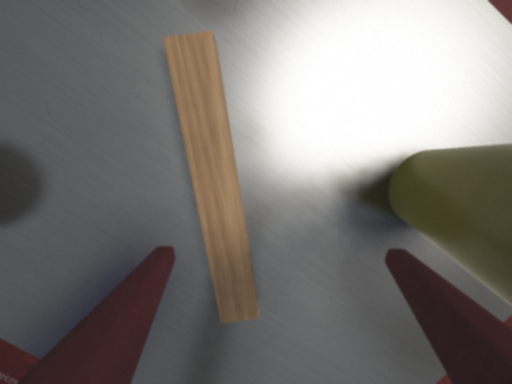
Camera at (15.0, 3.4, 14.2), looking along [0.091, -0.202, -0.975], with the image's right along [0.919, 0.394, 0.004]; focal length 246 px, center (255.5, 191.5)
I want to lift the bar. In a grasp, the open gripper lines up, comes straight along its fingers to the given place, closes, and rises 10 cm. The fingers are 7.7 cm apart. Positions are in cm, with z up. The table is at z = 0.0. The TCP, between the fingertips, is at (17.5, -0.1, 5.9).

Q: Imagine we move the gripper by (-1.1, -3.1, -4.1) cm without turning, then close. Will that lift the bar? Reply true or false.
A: false

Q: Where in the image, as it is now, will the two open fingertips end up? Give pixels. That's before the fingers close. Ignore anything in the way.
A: (160, 258) and (301, 259)

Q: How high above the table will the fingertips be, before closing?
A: 1.8 cm

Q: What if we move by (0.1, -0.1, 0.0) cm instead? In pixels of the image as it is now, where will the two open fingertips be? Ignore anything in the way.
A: (177, 255) and (388, 257)

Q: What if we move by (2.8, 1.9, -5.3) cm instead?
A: (262, 199) and (397, 201)
